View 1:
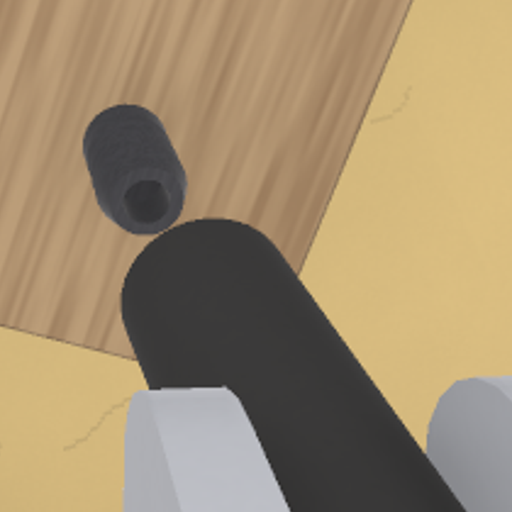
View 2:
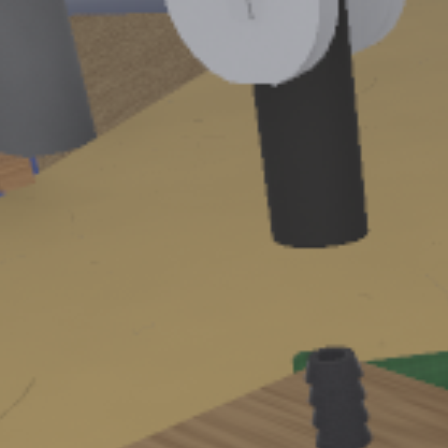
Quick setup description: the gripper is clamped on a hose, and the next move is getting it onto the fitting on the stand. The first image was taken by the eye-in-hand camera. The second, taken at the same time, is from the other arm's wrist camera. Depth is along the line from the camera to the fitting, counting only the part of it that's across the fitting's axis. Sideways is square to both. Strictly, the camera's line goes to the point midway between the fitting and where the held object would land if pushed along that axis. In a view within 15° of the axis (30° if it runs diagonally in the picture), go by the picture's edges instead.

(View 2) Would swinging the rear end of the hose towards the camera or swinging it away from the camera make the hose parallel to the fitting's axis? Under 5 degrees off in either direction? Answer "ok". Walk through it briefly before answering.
If it were straight, the hose would be seen about 73° from end-on
It's seen about 76° from end-on
Its rear end leans 76 - 73 = 3° away from the camera, so its leading end points towards the camera
So: ok

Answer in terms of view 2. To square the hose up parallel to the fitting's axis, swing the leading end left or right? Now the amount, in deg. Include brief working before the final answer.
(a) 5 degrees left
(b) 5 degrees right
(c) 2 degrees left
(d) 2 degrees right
Leading end at (320,236)
20 mm back along its center line: (304,92)
If it were straight, that would be at (299,93)
The difference has a component of 5.2 px right
At about 7.37 px/mm, that's 5.2 / 7.37 = 0.7 mm
Its rear end leans asin(0.7 / 20) = 2° that way, so its leading end points left
So: d

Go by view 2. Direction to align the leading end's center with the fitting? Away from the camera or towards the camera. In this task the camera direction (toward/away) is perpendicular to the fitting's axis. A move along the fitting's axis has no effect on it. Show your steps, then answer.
View 2: leading end at (320,236), fitting at (331,355)
View 1: leading end at (204,295), fitting at (146,201)
Let g be the gap along the axis, d the offset away from view 2's camera, and s the offset to the right in view 2
s ≈ 1.1 mm
In view 2 it looks 17.1 mm out along the axis: 0.93 g + 0.38 d = 17.1
In view 1 it looks 1.6 mm across the axis (right is positive): 0.97 d + 0.24 s = 1.6
Solving: g = 17.8 mm, d = 1.4 mm
So: towards

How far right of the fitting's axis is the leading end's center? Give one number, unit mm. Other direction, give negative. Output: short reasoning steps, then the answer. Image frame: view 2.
Leading end at (320,236), fitting at (331,355)
Gap along the axis ≈ 17.8 mm
Pushed straight on, it lands at (337,350)
Its miss has a component of 7.2 px right
Scale that way ≈ 6.7 px/mm
Offset = 7.2 / 6.7 = 1.1 mm
So: 1.1

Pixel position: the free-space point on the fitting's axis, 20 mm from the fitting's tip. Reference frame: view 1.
(187,309)

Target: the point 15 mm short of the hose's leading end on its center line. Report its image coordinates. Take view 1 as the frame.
(263,402)

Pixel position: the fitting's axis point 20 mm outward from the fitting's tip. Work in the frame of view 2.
(311,225)

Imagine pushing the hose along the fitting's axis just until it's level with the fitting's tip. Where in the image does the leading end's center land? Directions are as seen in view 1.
(165,202)
